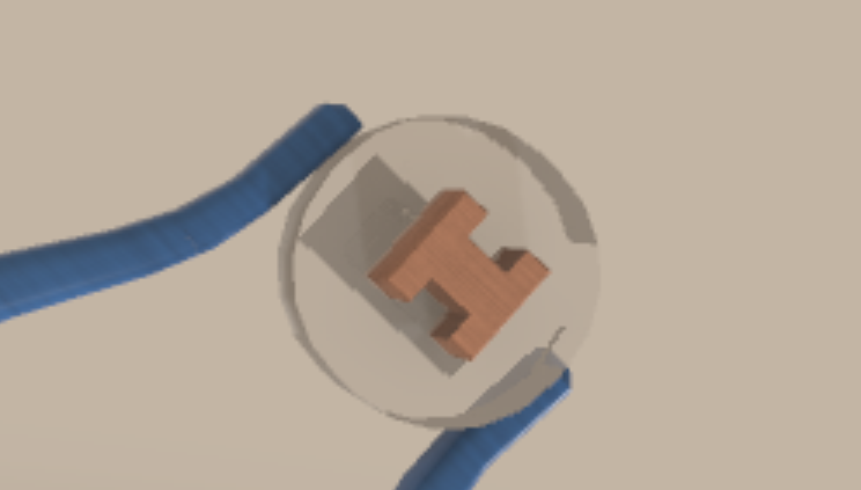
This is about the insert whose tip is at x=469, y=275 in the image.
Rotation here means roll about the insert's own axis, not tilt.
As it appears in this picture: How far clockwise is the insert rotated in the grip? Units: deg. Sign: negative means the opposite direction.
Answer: -7

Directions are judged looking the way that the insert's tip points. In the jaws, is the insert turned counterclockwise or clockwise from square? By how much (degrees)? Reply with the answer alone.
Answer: clockwise, 7°

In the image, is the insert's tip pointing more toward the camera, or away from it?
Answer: toward

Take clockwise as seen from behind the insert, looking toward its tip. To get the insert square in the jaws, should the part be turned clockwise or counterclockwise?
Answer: counterclockwise
